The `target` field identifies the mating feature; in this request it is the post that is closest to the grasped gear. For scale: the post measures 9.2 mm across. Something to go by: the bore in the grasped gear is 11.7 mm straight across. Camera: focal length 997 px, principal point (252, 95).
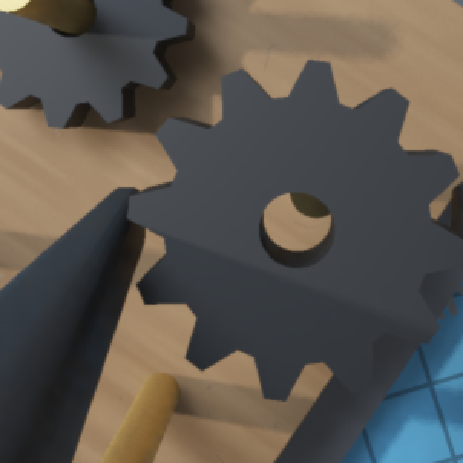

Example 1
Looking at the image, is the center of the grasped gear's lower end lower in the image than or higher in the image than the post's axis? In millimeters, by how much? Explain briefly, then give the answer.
Leading end at (297, 216), post at (316, 191)
Gap along the axis ≈ 0.3 mm
Pushed straight on, it lands at (297, 216)
Its miss has a component of 25.3 px down in the image
Scale that way ≈ 5.79 px/mm
Offset = 25.3 / 5.79 = 4.4 mm
=> 4.4 mm lower

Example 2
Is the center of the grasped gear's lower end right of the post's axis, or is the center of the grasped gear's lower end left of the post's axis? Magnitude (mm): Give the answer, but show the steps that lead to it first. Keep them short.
Leading end at (297, 216), post at (316, 191)
Gap along the axis ≈ 0.3 mm
Pushed straight on, it lands at (297, 216)
Its miss has a component of 19.1 px left
Scale that way ≈ 5.79 px/mm
Offset = 19.1 / 5.79 = 3.3 mm
=> 3.3 mm left

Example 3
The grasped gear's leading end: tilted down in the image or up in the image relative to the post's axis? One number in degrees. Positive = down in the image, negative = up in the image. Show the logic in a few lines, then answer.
Leading end at (297, 216)
10 mm back along its center line: (297, 223)
If it were straight, that would be at (297, 223)
The difference has a component of 0.0 px down in the image
At about 6.16 px/mm, that's 0.0 / 6.16 = 0.0 mm
Its back end leans asin(0.0 / 10) = 0° that way
=> 0
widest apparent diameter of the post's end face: 54 px
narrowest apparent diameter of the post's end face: 53 px
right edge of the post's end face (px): (343, 191)
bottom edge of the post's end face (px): (316, 218)
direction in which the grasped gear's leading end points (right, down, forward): [0.05, 0.01, 1.00]
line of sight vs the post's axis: 5°
